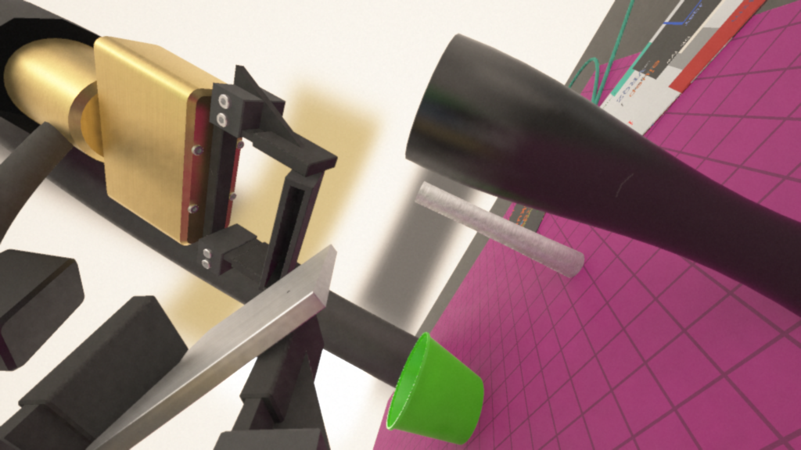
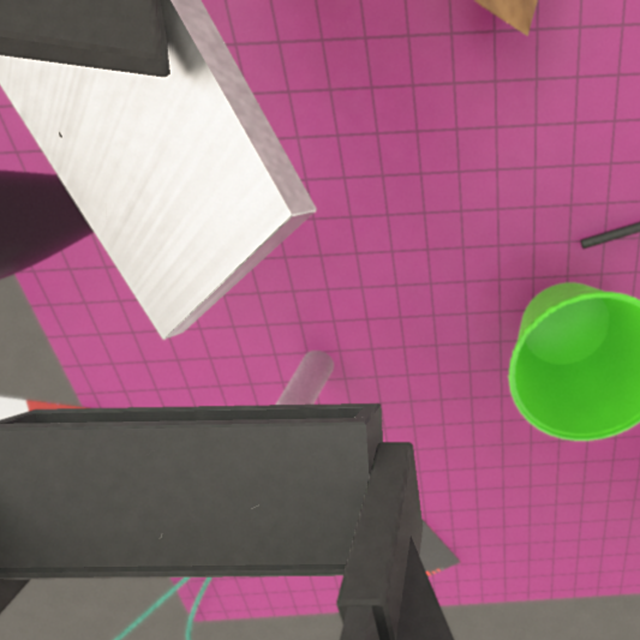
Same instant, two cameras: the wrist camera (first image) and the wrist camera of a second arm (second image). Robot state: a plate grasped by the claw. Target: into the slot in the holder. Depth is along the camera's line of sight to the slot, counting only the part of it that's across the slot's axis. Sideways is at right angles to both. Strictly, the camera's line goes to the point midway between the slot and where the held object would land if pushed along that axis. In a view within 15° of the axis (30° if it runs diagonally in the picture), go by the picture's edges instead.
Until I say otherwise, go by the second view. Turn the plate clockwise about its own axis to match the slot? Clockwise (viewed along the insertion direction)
No

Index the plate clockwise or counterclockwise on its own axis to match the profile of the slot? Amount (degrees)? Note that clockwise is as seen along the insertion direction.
34° counterclockwise

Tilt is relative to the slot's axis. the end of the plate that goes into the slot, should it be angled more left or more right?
left

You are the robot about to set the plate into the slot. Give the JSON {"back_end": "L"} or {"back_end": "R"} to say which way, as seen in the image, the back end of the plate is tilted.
{"back_end": "L"}

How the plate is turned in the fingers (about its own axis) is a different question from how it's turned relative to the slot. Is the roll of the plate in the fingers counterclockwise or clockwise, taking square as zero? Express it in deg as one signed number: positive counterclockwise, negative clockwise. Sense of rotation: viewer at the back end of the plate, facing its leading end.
33

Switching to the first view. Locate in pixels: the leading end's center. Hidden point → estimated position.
[274, 290]

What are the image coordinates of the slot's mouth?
[282, 244]

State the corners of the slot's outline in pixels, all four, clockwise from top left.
[290, 185], [305, 191], [276, 291], [264, 287]

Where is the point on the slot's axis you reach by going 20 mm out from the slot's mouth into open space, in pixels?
[265, 272]

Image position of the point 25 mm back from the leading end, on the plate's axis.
[255, 315]

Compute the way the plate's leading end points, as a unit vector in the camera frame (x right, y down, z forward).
[-0.17, -0.11, 0.98]

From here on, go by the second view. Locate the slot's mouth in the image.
[187, 414]

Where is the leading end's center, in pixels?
[224, 288]

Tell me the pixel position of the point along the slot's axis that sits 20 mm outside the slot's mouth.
[173, 301]

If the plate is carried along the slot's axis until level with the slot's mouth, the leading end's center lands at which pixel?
[236, 405]

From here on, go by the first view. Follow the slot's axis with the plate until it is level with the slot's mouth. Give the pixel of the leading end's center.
[291, 257]
